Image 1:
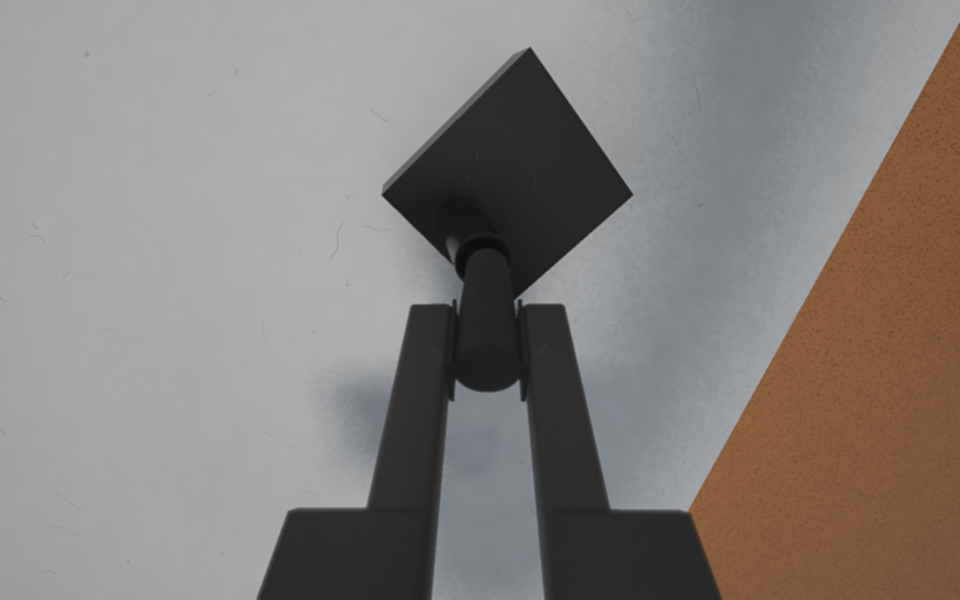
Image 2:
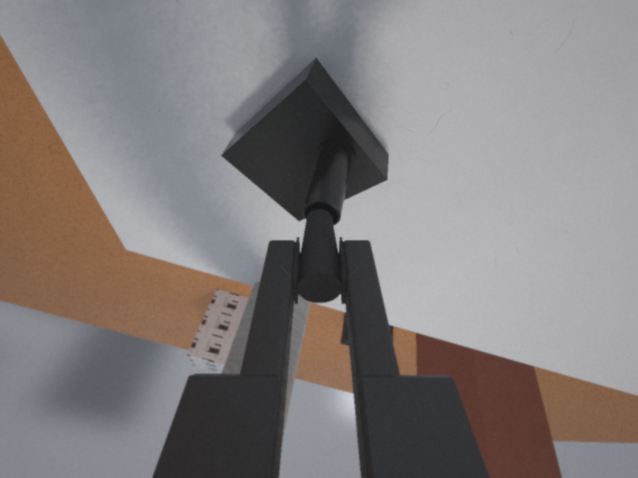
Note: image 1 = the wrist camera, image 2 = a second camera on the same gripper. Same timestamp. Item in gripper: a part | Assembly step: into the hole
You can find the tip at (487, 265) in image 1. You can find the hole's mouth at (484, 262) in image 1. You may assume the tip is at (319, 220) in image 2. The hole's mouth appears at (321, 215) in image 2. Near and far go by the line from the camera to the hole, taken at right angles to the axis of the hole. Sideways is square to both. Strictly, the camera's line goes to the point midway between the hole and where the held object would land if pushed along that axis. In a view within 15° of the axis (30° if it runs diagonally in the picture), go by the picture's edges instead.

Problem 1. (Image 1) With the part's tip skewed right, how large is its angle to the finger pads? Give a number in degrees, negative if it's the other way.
0

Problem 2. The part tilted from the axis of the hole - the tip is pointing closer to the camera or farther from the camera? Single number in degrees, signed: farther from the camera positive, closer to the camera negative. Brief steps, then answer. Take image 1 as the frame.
Tip at (487, 265)
30 mm back along its center line: (487, 337)
If it were straight, that would be at (511, 309)
The difference has a component of 15.8 px farther from the camera
At about 3.81 px/mm, that's 15.8 / 3.81 = 4.1 mm
Its rear end leans asin(4.1 / 30) = 8° that way, so its tip points closer to the camera
Answer: -8

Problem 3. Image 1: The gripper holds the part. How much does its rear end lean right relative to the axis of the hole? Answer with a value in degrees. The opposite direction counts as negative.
-16

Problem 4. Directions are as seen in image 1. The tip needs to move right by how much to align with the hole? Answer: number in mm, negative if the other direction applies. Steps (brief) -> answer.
Tip at (487, 265), hole at (484, 262)
Gap along the axis ≈ 3.0 mm
Pushed straight in, it lands at (485, 262)
Its miss has a component of 1.0 px right
Scale that way ≈ 3.41 px/mm
Offset = 1.0 / 3.41 = 0.3 mm
Answer: -0.3
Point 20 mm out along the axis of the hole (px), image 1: (498, 287)
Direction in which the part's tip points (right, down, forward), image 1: [0.01, -0.62, 0.78]
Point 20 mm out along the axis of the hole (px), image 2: (312, 251)
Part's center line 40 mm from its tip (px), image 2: (319, 288)
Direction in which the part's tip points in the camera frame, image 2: [0.01, -0.62, 0.78]
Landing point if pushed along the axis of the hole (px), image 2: (320, 215)

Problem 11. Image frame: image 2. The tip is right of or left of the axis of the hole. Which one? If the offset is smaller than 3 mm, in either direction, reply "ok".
ok
